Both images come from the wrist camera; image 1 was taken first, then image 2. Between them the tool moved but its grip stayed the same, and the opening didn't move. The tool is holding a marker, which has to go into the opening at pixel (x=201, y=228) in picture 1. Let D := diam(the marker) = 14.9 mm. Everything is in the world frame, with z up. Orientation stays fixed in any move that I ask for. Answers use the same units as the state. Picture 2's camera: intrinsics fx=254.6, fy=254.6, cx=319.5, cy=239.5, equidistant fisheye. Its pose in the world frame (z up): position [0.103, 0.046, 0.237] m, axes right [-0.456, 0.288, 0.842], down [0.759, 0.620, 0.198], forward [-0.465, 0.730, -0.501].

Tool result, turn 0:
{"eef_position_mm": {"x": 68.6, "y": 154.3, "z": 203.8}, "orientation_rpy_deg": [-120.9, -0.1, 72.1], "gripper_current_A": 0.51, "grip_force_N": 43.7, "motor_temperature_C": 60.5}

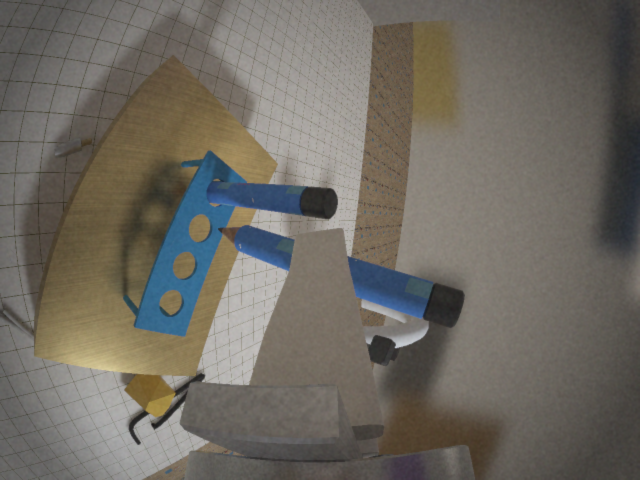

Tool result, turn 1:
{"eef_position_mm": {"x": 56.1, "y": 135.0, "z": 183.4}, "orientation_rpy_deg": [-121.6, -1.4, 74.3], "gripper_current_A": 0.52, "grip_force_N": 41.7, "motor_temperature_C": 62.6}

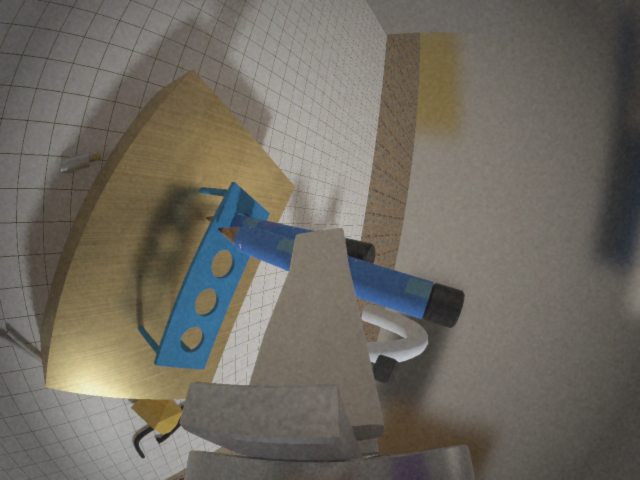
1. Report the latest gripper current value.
0.52 A
